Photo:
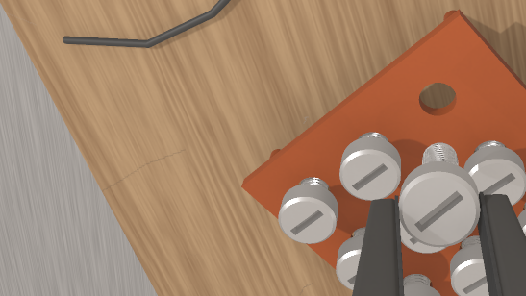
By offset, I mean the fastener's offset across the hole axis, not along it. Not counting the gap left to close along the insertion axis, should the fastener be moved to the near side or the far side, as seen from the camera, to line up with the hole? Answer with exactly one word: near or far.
near

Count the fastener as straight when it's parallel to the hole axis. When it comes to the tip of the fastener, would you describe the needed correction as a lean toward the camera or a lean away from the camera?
Toward
